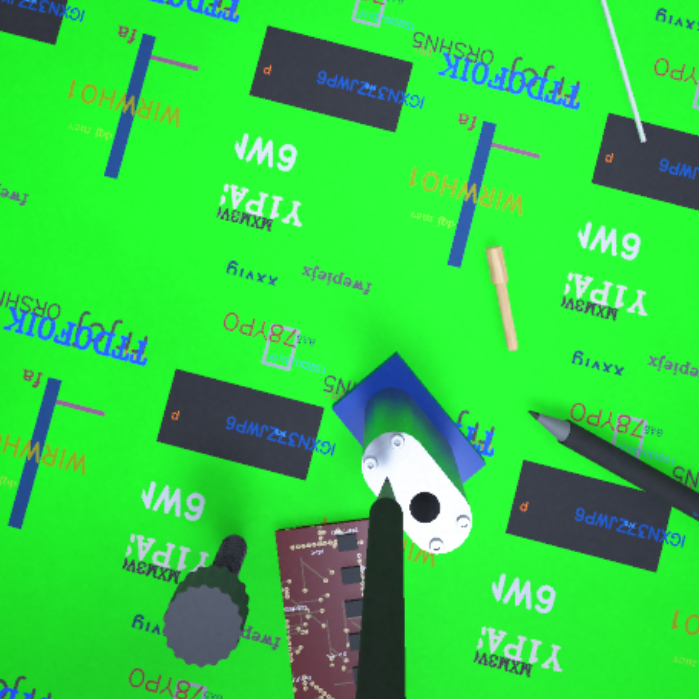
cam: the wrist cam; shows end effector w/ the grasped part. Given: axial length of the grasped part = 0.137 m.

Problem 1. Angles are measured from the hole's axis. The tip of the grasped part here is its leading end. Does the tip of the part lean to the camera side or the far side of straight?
It leans to the camera side, by 6°.
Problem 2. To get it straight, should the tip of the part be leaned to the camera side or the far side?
Lean it 6° to the far side.
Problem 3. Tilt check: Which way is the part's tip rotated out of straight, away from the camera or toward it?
The tip is rotated 6° toward the camera.
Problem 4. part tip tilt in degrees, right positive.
3
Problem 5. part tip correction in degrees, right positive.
-3
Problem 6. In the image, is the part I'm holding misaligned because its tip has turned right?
Yes
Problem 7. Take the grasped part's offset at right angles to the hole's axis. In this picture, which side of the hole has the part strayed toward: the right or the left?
It has strayed toward the left.
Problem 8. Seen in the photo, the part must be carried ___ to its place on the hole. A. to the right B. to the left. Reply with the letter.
A
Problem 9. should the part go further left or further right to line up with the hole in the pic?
further right
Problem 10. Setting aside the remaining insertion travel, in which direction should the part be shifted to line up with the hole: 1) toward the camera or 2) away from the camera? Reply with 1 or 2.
2
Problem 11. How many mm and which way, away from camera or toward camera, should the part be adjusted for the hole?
13 mm away from the camera.
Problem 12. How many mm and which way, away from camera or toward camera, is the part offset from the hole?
13 mm toward the camera.
